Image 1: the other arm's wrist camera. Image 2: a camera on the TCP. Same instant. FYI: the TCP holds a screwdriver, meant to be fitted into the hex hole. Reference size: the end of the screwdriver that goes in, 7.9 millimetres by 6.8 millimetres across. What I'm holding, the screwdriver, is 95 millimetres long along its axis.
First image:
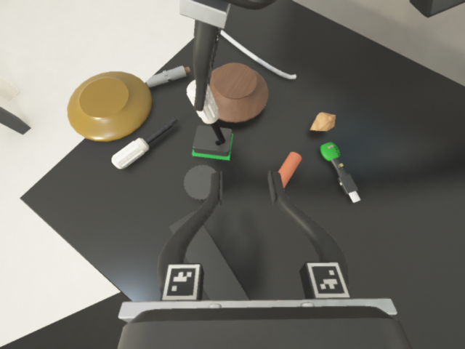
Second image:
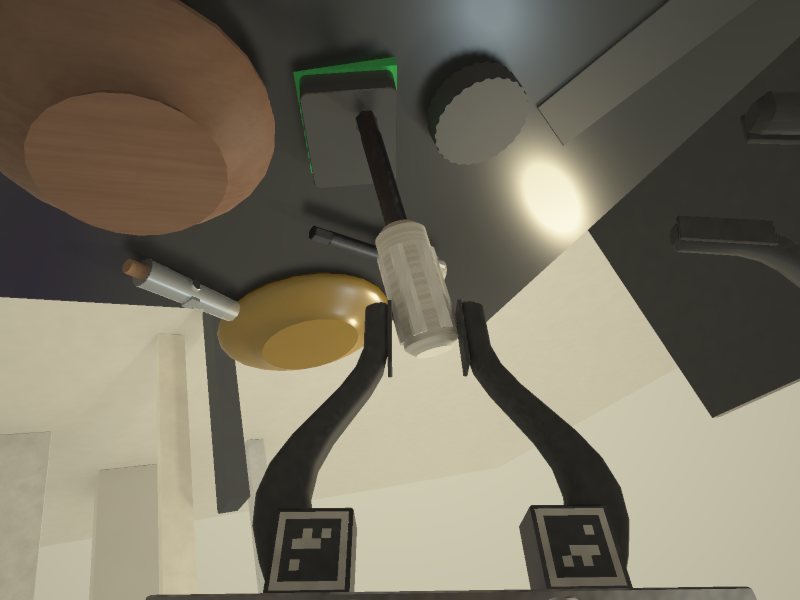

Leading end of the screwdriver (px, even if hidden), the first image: (222, 141)
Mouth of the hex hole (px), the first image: (218, 142)
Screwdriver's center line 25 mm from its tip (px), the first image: (217, 130)
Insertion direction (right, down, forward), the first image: [-0.04, 0.45, 0.89]
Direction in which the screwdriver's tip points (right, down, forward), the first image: [0.19, 0.34, 0.92]
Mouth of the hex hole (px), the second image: (366, 123)
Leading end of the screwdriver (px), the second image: (365, 116)
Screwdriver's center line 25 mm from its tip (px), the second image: (381, 170)
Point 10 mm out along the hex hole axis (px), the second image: (369, 140)
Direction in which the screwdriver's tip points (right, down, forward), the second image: [-0.25, -0.91, 0.32]
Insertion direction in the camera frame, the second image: [-0.13, -0.84, 0.53]
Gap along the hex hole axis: 2.4 mm
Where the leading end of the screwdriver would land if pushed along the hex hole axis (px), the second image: (364, 112)
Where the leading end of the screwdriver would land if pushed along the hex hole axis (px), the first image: (222, 142)
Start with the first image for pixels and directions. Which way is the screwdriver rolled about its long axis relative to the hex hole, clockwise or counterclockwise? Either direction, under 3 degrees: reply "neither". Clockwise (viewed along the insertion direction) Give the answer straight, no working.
Counterclockwise
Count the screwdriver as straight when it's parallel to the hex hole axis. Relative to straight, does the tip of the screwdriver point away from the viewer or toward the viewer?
away
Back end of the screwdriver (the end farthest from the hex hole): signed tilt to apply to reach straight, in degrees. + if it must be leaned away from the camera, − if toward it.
5°
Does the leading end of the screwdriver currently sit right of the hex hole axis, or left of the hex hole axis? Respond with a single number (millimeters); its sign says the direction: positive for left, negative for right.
-5.1
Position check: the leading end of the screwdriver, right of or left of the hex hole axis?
Right
